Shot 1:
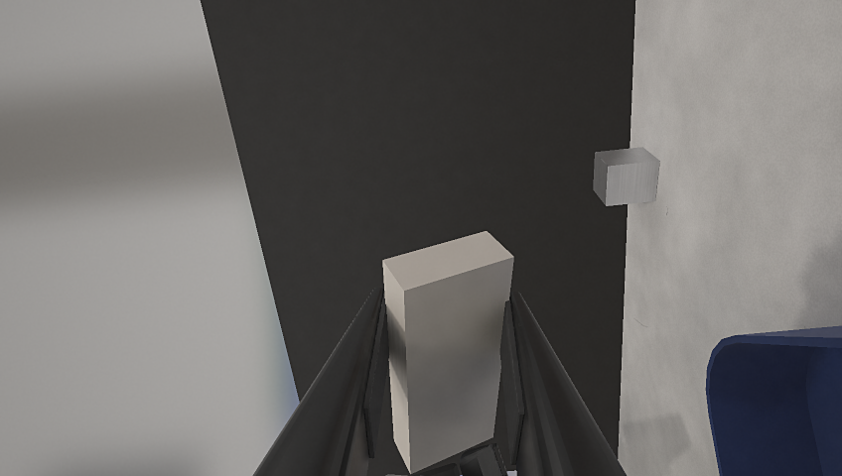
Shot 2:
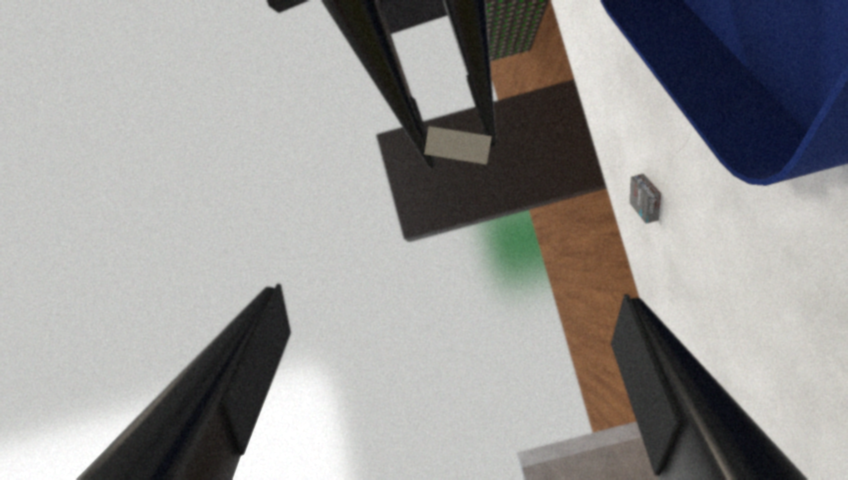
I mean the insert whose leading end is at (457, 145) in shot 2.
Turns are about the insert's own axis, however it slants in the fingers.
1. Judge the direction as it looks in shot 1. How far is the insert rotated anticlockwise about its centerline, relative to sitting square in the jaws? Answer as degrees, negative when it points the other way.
29

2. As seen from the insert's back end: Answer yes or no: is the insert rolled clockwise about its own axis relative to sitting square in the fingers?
No

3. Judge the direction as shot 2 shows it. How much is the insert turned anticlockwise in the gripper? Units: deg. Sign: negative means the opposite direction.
-29

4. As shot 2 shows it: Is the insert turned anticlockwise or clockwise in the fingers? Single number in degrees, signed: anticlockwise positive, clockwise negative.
-29
